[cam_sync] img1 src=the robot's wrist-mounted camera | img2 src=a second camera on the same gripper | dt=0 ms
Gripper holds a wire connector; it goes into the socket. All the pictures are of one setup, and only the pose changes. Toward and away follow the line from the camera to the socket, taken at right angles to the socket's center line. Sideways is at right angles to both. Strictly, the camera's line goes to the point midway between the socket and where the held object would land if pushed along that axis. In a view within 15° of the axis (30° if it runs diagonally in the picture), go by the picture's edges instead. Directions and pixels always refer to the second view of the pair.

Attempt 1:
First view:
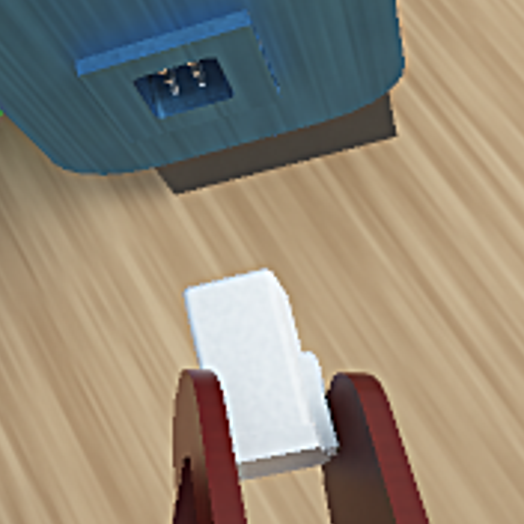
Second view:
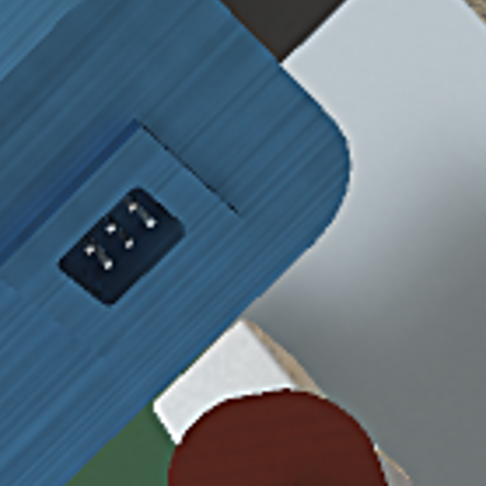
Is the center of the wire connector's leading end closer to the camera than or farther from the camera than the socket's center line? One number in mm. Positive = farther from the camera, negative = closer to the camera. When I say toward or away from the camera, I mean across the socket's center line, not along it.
0
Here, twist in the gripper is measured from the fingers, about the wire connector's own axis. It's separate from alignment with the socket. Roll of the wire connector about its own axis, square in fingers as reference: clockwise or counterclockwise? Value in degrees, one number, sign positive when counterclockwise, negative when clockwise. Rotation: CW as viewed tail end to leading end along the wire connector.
+22
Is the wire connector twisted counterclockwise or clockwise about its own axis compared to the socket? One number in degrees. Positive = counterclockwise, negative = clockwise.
0
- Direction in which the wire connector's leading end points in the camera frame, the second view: [-0.28, -0.41, 0.87]

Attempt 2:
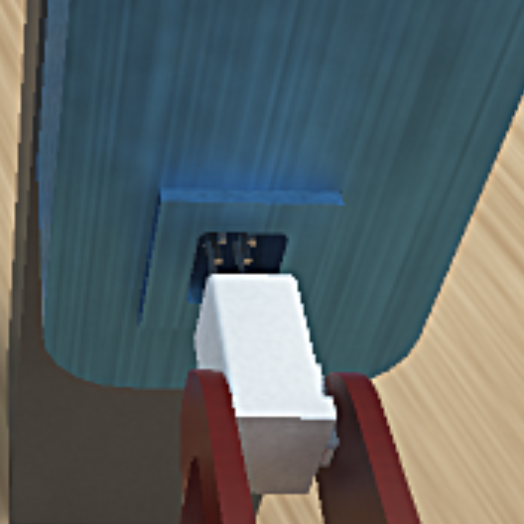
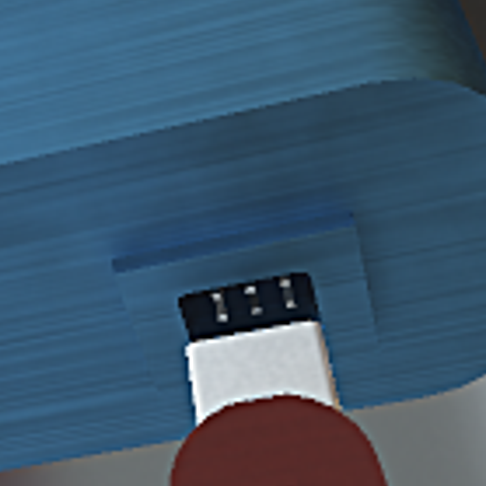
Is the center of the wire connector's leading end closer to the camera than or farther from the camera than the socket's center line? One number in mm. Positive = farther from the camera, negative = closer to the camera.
0
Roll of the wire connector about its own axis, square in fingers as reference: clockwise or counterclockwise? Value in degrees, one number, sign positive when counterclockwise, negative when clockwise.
0
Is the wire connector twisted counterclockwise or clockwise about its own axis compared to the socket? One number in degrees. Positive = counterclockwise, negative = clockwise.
0
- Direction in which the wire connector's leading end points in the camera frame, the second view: [0.01, -0.65, 0.76]

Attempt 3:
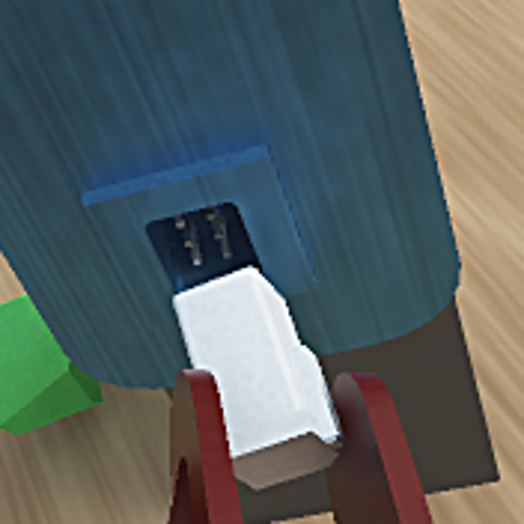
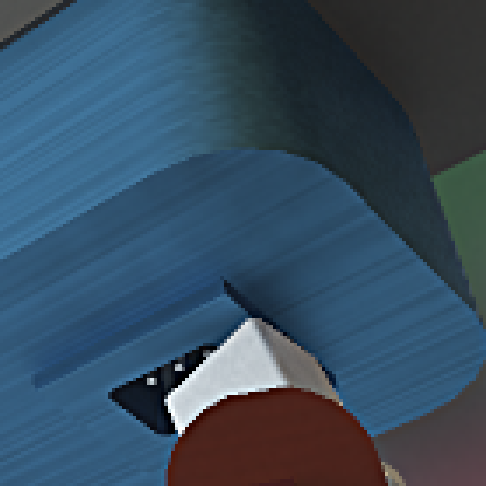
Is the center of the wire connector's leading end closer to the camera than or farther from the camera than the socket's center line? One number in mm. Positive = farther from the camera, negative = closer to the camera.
-3
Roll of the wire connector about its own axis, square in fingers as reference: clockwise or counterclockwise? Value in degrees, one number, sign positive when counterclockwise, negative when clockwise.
+29
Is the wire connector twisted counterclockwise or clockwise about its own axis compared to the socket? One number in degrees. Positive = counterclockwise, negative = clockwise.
+7
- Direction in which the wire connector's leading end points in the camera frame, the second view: [-0.13, -0.44, 0.89]

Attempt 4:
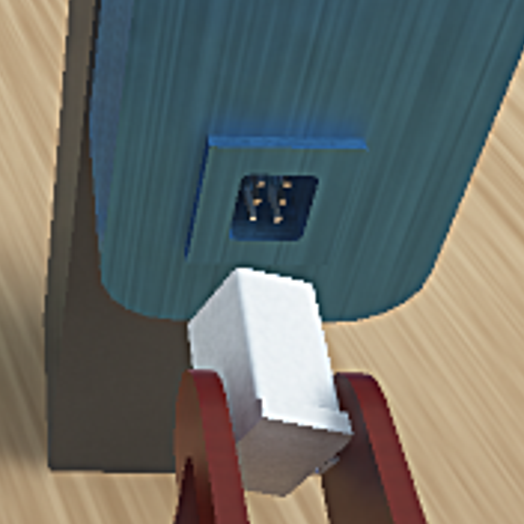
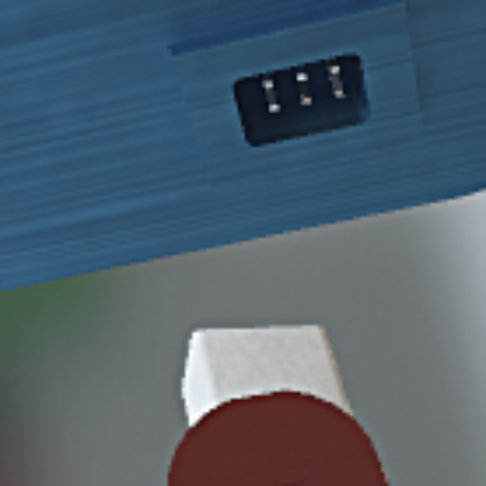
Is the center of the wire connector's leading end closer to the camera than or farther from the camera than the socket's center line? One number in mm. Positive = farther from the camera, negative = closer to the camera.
+8
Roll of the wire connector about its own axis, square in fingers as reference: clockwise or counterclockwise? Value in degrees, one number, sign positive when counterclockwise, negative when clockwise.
-18
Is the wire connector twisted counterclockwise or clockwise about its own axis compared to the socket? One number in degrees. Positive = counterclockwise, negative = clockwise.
-18
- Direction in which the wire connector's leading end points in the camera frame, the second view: [-0.05, -0.64, 0.77]

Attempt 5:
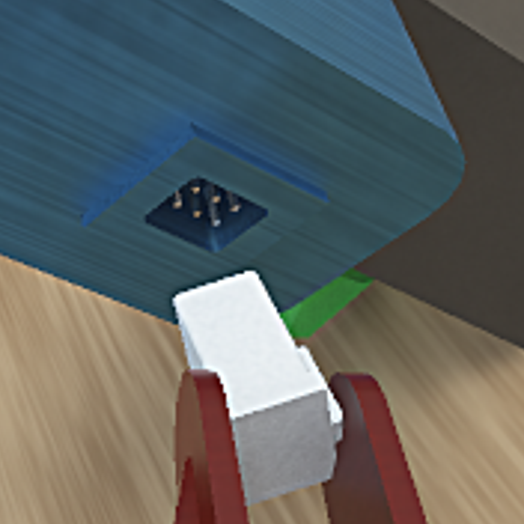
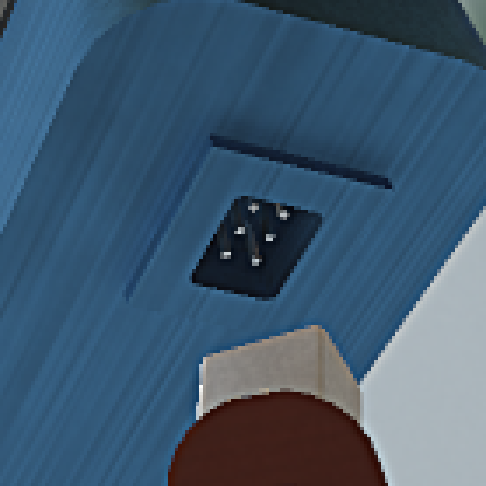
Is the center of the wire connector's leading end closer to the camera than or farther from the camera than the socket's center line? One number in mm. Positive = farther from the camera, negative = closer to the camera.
+1
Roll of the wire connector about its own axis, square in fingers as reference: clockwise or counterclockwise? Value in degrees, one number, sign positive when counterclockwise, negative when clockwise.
+16
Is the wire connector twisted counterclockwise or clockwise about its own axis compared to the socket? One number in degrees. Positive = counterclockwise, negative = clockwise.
-40
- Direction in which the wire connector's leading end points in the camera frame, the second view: [0.21, -0.54, 0.82]

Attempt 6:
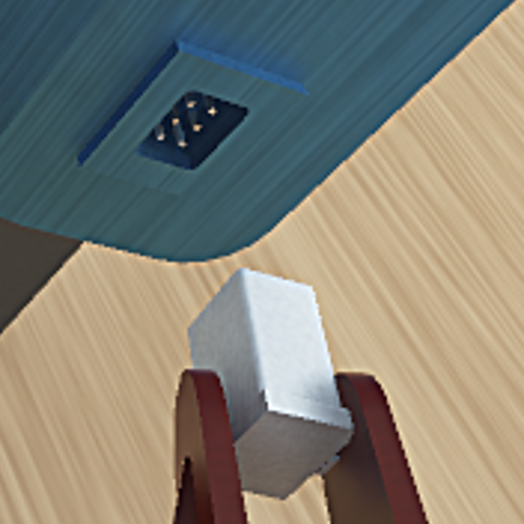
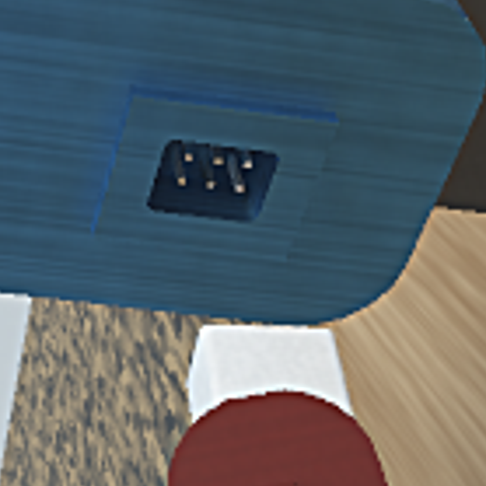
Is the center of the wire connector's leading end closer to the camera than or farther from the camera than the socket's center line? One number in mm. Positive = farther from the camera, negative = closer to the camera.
0
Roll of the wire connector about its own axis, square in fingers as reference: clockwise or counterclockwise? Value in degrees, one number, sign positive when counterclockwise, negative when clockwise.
-20
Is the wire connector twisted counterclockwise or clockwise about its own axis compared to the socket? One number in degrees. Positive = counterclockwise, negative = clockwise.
+7
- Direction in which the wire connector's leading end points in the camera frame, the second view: [0.01, -0.65, 0.76]
